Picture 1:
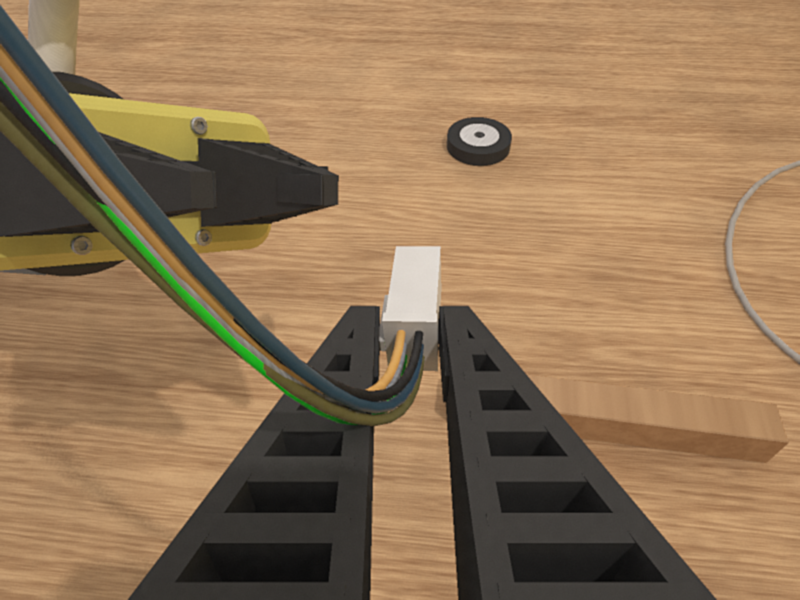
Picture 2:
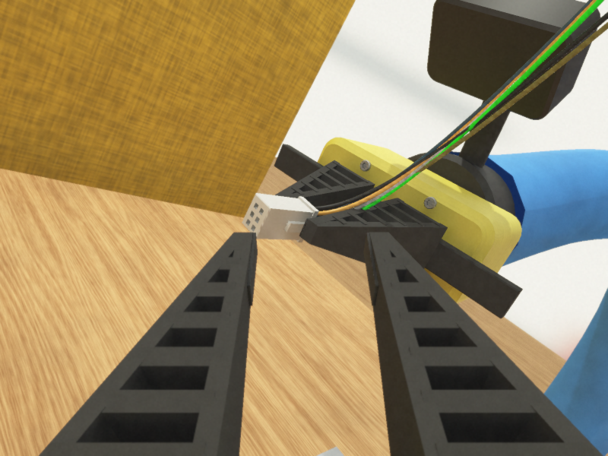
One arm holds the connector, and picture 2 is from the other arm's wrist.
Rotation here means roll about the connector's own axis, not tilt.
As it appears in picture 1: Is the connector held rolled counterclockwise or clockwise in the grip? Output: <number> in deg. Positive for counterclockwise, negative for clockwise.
4
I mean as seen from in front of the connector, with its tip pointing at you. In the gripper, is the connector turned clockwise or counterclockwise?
clockwise
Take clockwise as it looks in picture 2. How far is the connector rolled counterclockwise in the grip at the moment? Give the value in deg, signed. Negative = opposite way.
-4
